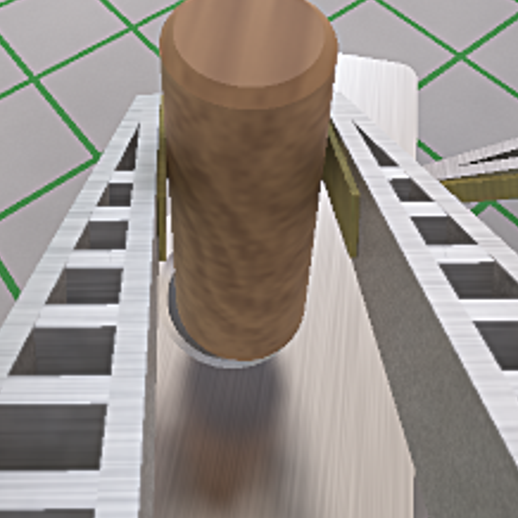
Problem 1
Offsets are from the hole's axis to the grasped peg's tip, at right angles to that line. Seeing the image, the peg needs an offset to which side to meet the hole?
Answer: The left

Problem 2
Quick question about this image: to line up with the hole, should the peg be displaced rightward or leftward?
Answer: It should be displaced leftward.

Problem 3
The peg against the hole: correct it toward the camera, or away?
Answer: away

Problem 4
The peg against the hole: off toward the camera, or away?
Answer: toward the camera

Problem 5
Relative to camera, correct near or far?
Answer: Far
